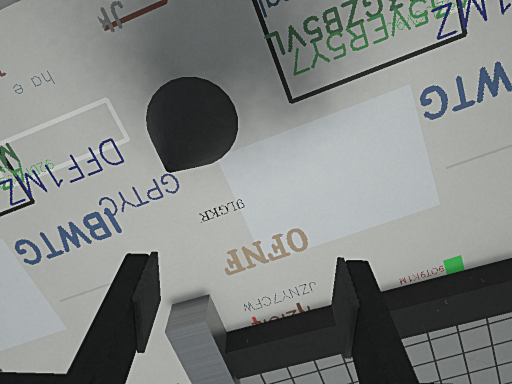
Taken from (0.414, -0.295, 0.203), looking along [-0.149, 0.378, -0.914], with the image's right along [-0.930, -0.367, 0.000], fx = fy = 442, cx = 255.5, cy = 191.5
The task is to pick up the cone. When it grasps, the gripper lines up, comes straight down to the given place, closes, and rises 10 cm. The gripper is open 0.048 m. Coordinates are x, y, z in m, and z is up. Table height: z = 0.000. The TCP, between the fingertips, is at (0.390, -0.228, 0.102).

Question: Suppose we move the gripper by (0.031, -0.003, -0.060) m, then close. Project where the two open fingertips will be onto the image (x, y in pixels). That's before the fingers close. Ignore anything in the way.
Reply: (116, 155) and (240, 160)

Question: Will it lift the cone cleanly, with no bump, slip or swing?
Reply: Yes
